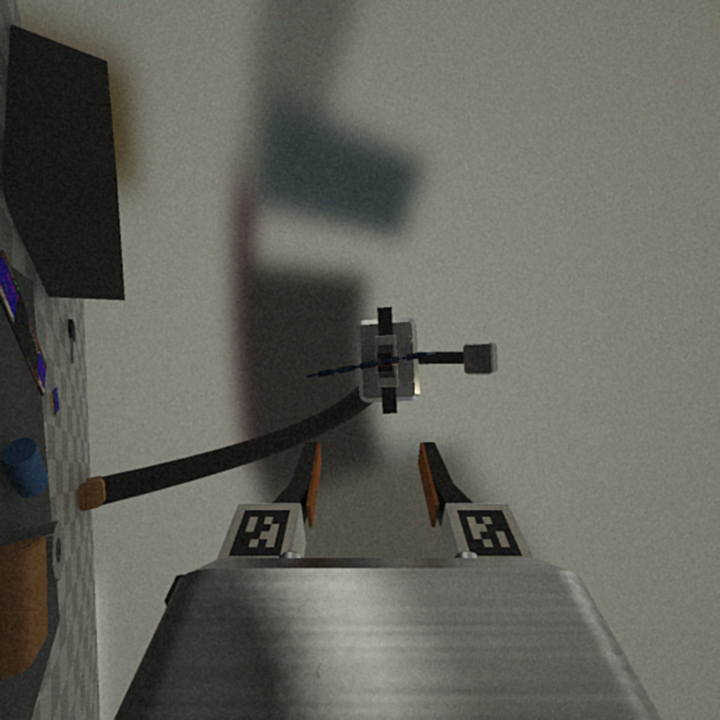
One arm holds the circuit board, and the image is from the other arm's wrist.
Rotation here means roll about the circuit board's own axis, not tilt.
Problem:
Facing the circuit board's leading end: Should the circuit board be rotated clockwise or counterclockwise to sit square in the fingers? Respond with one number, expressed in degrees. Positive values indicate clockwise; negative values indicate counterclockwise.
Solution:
8
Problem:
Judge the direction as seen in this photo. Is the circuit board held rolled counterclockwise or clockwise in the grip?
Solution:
counterclockwise
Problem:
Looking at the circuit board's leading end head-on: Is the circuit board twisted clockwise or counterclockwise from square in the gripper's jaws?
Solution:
counterclockwise
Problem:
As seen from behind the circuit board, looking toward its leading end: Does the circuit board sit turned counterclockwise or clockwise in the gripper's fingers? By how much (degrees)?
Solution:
8° clockwise
